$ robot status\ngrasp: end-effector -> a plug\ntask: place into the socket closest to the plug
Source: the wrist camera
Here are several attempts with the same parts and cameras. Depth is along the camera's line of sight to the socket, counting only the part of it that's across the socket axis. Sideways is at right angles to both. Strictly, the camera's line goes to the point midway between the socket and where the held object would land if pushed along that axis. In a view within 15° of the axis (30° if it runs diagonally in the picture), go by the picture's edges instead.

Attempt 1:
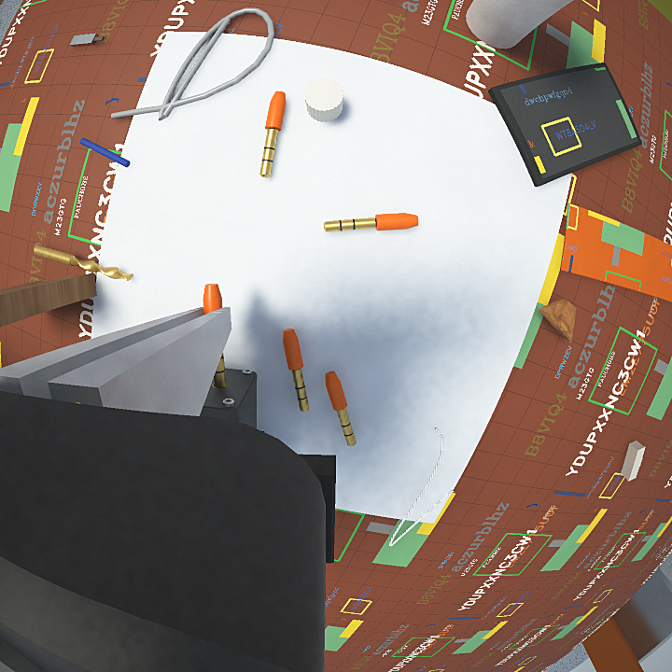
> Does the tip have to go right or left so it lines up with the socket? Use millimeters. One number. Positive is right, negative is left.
-1
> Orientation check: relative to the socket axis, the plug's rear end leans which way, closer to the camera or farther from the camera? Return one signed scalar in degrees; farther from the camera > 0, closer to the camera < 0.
-1.7
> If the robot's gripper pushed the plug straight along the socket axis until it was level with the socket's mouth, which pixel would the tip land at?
(221, 387)
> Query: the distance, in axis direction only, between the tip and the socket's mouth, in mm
0 mm

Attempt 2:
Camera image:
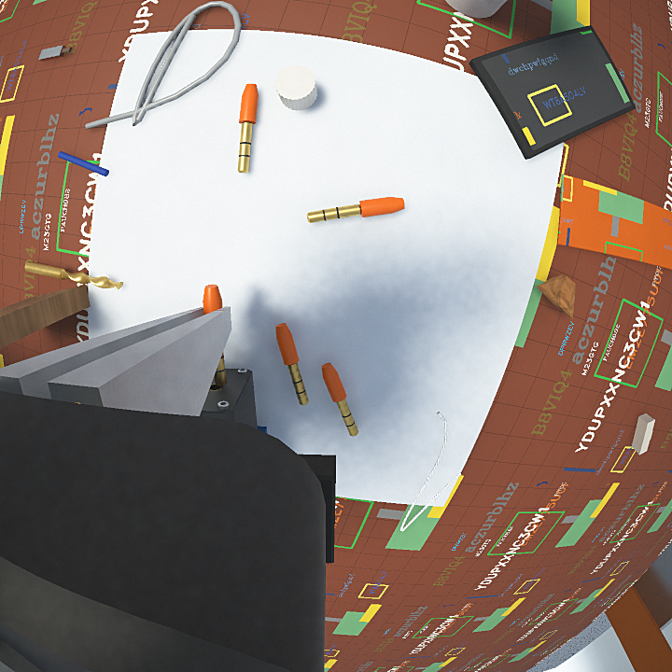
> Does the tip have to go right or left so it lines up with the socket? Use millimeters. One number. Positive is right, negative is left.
-3
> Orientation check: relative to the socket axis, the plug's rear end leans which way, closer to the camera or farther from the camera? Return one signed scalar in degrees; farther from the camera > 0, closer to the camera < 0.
-5.3
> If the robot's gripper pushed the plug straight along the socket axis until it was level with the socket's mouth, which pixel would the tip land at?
(221, 386)
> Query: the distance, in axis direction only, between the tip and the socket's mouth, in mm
1 mm

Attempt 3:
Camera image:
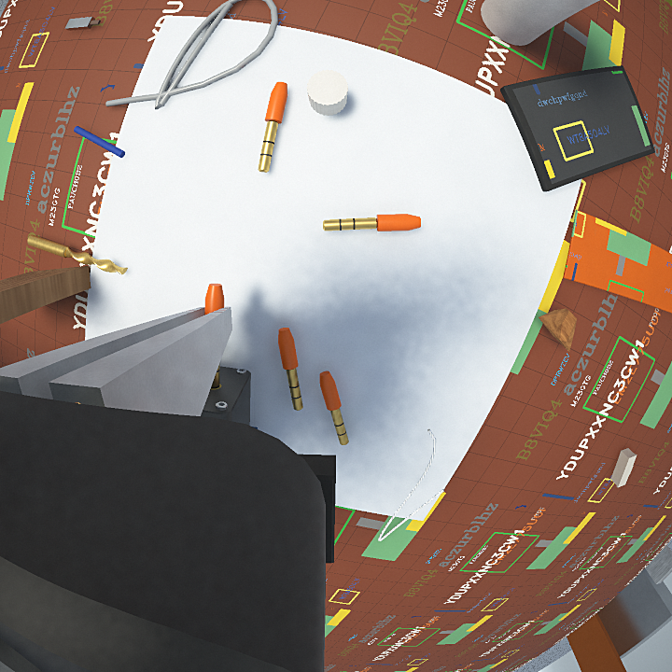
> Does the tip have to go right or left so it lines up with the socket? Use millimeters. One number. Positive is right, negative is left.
0
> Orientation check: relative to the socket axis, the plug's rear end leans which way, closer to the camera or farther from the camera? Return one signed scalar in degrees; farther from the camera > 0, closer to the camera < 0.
-0.3
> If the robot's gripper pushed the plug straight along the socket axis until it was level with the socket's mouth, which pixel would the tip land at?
(213, 385)
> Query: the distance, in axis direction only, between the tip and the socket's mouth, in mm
0 mm

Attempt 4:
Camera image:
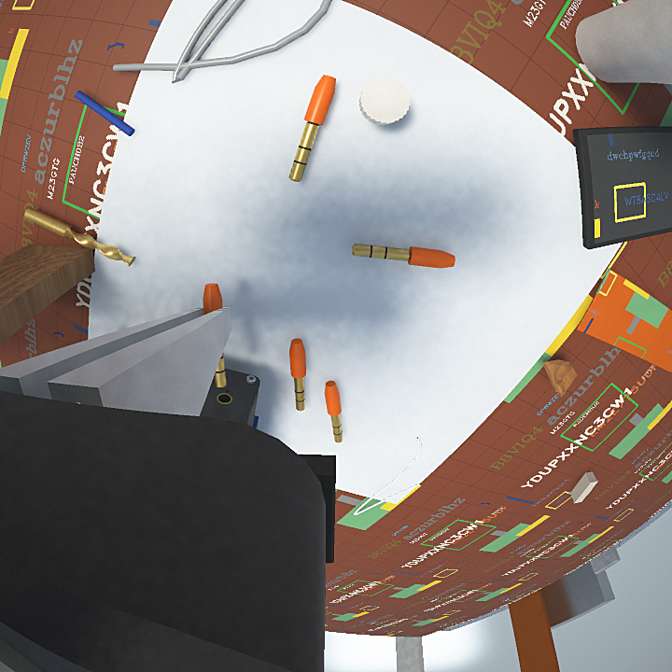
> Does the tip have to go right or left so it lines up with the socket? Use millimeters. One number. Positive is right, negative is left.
2
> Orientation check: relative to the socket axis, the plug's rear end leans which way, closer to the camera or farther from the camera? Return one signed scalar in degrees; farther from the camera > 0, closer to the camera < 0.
16.1
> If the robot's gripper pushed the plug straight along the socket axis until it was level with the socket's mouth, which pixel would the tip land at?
(220, 399)
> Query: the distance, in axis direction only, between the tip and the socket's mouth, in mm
10 mm

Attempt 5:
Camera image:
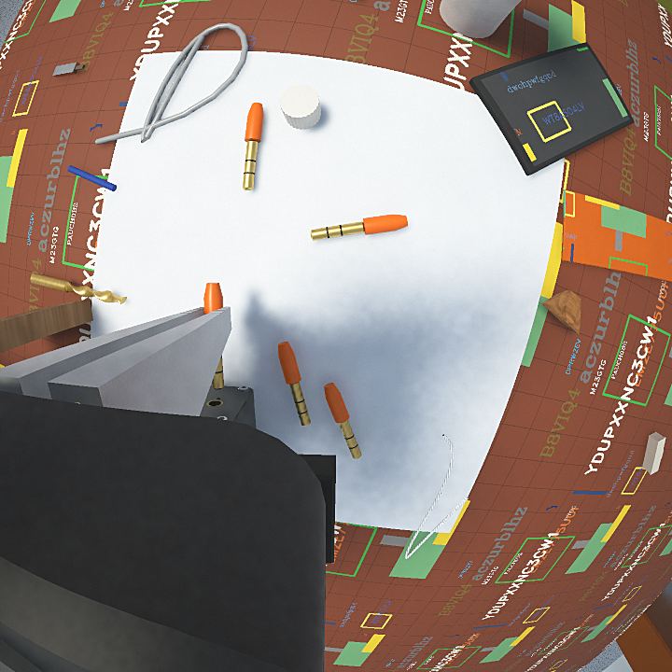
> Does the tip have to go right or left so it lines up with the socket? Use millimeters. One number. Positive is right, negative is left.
-3
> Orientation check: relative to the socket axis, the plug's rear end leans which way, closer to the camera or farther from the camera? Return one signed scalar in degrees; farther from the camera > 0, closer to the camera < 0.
-0.2
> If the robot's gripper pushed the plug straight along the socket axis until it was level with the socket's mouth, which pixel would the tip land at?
(219, 402)
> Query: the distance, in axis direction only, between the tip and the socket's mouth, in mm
8 mm

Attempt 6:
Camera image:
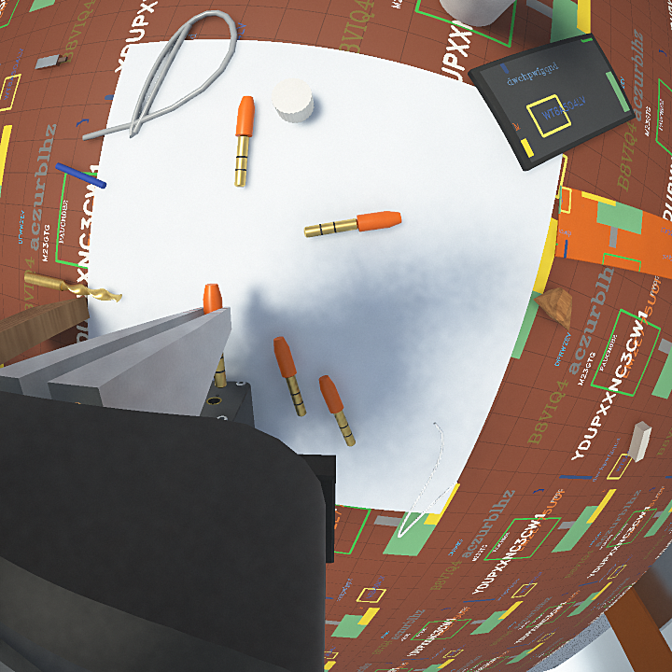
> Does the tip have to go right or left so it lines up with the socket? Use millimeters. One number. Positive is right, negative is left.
-5
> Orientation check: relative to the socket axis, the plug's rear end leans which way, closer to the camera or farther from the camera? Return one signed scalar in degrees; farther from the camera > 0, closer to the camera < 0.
0.0
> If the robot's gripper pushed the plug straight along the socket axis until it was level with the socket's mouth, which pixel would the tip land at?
(223, 402)
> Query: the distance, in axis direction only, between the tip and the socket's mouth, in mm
10 mm
